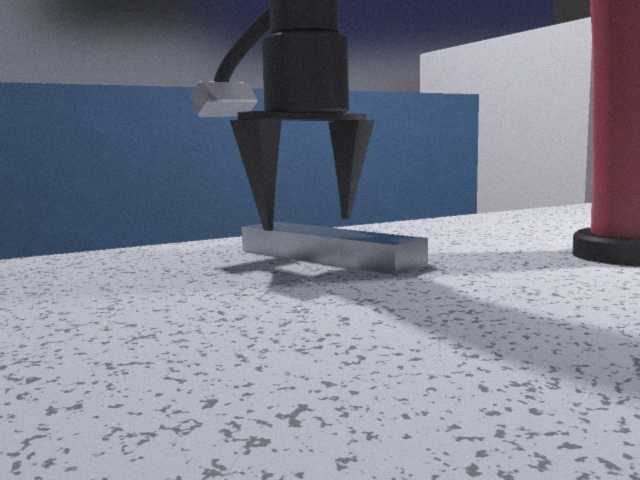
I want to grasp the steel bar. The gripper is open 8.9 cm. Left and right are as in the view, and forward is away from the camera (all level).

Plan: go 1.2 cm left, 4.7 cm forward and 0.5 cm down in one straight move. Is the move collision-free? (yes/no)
yes
